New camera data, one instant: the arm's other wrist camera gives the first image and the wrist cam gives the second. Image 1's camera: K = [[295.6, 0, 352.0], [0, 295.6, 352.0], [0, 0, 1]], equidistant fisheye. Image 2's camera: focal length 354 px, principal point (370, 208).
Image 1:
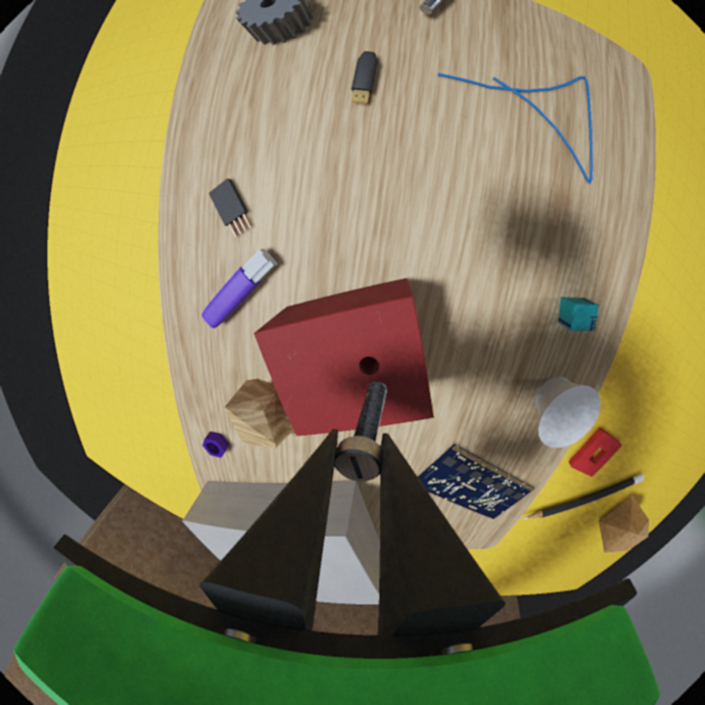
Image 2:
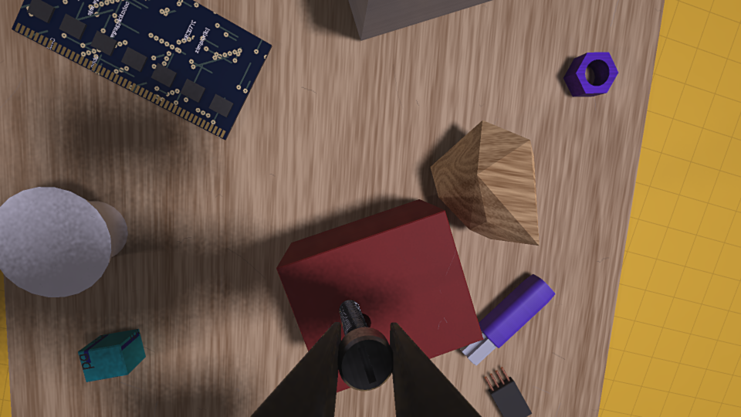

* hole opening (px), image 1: (369, 365)
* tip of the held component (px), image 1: (377, 388)
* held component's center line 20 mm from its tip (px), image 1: (369, 419)
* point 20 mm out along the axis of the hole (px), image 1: (364, 390)
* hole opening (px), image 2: (360, 323)
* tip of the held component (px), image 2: (349, 309)
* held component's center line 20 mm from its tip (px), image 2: (355, 329)
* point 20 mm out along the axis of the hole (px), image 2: (363, 349)
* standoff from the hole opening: 5 mm
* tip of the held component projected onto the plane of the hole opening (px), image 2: (348, 304)
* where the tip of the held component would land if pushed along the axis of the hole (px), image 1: (378, 383)

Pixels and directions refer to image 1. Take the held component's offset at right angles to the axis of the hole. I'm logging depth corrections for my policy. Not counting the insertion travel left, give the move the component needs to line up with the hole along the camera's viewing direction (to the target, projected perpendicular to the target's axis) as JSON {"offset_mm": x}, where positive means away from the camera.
{"offset_mm": -8}

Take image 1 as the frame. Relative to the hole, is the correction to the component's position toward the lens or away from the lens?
Toward the lens

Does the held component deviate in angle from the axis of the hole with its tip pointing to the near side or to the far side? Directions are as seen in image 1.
near side

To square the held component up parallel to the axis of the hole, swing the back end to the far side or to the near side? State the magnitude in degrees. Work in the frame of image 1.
4° to the near side

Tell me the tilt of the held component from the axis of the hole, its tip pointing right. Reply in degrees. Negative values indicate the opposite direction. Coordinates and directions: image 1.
5

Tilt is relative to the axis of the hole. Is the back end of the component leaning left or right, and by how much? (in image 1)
Left, 5°

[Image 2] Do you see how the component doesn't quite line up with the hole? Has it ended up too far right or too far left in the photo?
It's ended up too far left.

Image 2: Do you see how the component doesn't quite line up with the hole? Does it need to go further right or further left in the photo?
It needs to go further right.
